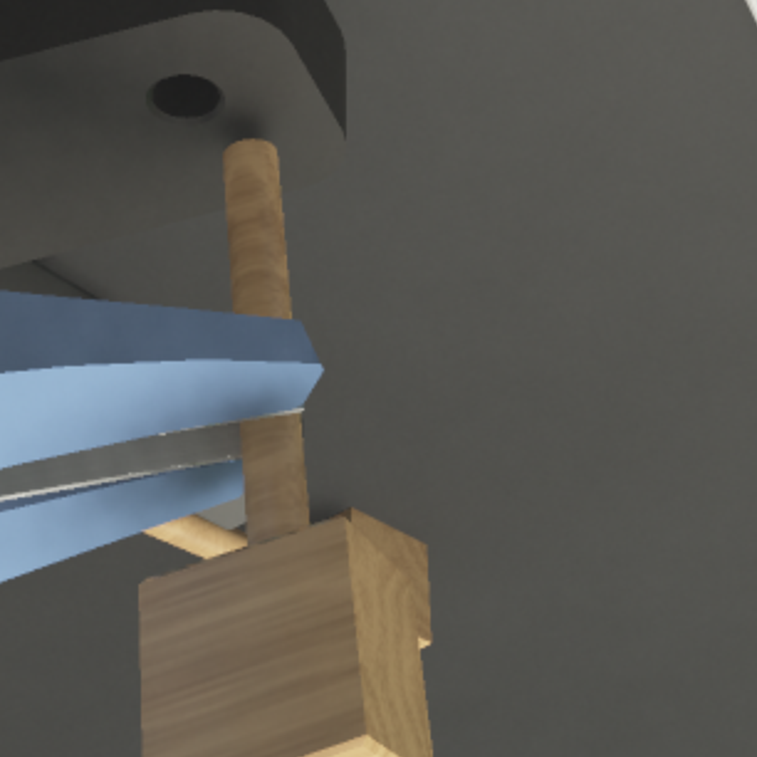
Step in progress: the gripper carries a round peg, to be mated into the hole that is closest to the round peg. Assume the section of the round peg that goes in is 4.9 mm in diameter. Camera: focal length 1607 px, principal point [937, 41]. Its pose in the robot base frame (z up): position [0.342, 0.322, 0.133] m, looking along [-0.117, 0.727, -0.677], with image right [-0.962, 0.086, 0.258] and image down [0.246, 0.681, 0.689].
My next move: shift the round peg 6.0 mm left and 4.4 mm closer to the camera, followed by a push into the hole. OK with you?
Not yet. Swing the round peg's rear end 5° left and 5° closer to the camera, pivoting on its tip. Then make that move, and push it straight in.
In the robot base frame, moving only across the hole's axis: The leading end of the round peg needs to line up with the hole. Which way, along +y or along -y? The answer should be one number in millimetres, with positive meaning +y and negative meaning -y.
-6.4
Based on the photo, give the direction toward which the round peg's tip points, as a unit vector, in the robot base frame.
[0.04, -0.12, -0.99]
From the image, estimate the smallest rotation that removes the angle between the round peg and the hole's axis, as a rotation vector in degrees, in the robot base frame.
[7, 2, 0]
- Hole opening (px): [185, 100]
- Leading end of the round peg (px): [250, 154]
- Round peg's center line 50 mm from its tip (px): [288, 653]
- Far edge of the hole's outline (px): [184, 121]
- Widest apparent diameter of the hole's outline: 69 px
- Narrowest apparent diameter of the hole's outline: 43 px
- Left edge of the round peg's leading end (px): [222, 155]
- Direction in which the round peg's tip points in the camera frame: [-0.31, -0.75, 0.58]
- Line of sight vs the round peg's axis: 53°
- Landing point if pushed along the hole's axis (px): [251, 133]
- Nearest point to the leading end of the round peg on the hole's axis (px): [183, 121]
